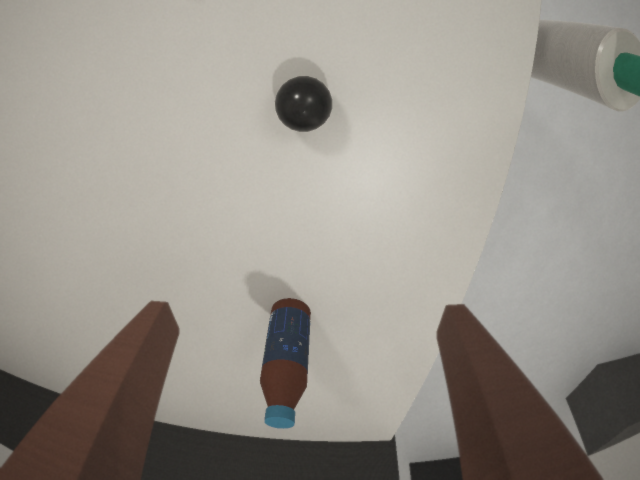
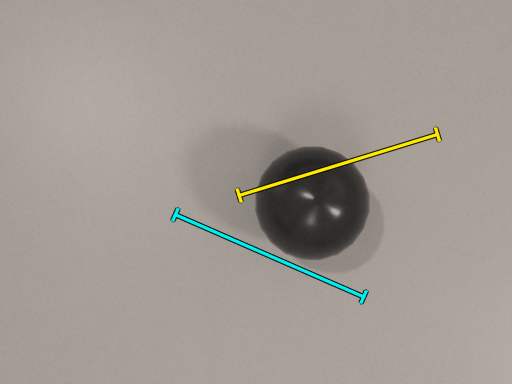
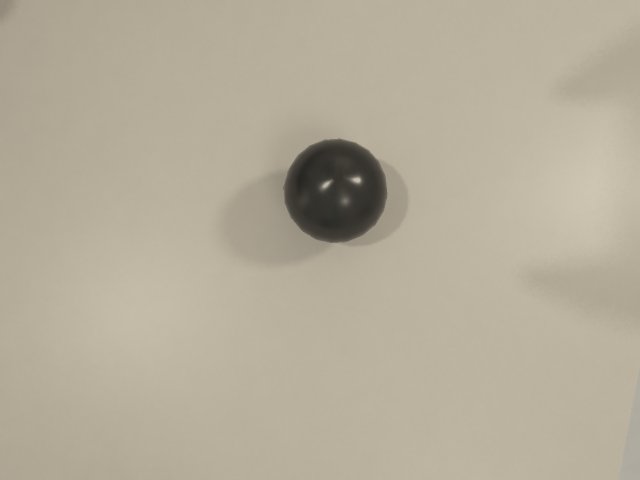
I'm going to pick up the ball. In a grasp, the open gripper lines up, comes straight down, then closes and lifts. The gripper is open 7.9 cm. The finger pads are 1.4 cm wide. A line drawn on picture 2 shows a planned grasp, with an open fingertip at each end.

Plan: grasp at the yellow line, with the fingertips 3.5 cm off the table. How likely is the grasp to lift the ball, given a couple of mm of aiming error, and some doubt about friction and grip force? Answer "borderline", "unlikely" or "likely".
unlikely
